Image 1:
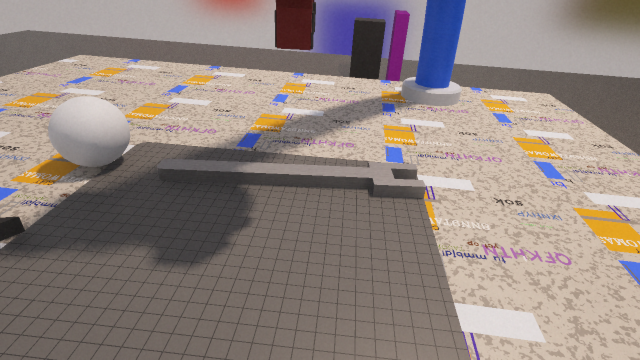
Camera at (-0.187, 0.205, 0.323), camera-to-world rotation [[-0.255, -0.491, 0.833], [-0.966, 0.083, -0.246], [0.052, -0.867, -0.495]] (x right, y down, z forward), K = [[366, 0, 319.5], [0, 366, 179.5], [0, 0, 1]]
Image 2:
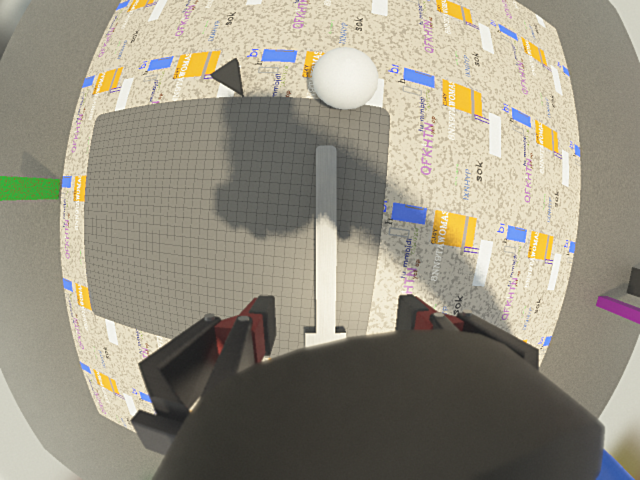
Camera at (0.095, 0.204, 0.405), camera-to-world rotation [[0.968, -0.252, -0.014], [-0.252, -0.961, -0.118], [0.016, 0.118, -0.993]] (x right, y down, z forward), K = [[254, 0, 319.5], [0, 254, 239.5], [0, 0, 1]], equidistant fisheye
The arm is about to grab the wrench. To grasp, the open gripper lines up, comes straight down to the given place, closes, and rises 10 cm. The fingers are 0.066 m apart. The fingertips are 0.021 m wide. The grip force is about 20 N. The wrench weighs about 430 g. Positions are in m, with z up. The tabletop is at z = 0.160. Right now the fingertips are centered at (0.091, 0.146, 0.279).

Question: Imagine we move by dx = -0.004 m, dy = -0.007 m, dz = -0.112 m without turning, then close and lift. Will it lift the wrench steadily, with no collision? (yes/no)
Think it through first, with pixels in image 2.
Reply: Open fingertips: (291, 276) and (359, 276)
Their height above the table: 0.008 m
Way in: clear.
The fingers overlap it by 0.004 m from their tips.
Width at the pads: 0.018 m
Once gripped, the pads press on it head-on.
Weight: about 430 g
Center of mass: (325, 276), 0.000 m horizontally from the middle of where it's gripped
The pads can hold that.
Answer: yes

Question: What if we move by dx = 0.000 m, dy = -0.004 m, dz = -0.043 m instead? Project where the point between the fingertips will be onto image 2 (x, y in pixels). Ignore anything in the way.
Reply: (333, 296)

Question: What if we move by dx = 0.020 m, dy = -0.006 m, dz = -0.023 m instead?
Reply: (367, 303)
